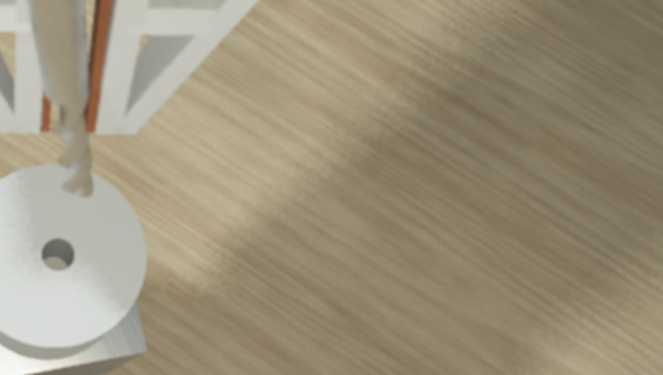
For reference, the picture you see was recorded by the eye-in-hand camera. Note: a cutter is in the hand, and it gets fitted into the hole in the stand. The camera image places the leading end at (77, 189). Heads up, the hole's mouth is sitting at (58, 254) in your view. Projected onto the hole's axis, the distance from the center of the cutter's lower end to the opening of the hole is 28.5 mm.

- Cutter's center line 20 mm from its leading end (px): (71, 135)
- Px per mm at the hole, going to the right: 5.9
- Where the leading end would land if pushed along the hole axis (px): (63, 239)
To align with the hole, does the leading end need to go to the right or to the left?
Left
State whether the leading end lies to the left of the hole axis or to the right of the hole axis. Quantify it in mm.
1.0 mm right
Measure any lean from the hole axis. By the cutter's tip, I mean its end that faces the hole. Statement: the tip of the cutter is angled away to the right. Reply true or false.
true
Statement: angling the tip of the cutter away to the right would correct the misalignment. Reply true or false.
false
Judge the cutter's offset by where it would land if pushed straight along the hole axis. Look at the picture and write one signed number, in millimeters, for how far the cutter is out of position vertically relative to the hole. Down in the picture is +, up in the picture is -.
-2.6 mm
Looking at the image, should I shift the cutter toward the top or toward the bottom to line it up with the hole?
Shift it toward the bottom of the image.
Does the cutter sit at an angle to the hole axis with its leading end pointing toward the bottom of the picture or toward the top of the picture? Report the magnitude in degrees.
1 degree up
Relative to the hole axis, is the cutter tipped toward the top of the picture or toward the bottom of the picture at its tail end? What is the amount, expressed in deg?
1 degree down
